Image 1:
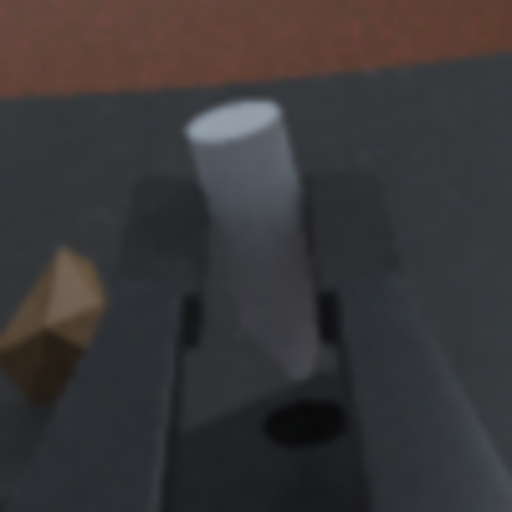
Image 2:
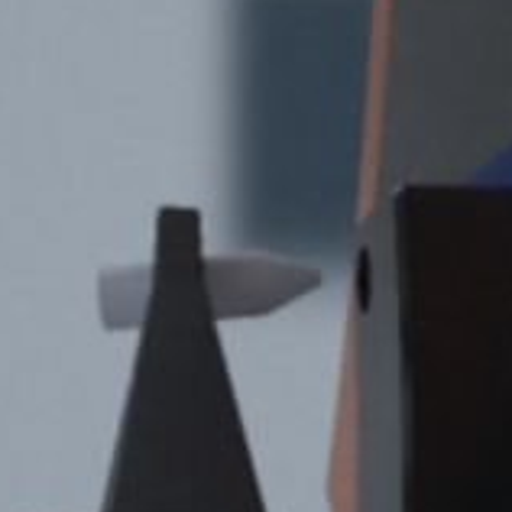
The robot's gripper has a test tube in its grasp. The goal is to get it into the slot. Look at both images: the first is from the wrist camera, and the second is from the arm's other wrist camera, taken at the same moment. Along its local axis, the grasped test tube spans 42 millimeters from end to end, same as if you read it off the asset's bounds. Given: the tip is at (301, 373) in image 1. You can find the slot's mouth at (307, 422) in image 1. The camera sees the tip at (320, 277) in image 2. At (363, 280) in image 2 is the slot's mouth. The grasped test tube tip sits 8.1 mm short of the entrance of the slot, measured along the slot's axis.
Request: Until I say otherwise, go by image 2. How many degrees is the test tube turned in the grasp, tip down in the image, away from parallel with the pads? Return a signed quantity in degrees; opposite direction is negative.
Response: -11
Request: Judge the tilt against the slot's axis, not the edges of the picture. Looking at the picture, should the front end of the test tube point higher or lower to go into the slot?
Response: lower
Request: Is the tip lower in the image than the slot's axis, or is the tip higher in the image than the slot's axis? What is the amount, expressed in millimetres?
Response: 0.6 mm higher
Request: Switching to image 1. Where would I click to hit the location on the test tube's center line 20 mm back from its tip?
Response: (270, 259)
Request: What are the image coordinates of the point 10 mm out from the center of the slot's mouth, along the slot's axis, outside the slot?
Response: (300, 368)
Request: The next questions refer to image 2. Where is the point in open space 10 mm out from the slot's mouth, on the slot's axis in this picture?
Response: (312, 280)
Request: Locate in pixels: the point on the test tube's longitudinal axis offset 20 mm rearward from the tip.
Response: (217, 287)
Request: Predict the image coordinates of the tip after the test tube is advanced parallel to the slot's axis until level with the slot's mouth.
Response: (362, 277)
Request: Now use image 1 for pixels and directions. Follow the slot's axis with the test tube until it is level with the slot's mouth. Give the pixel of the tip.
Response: (307, 417)
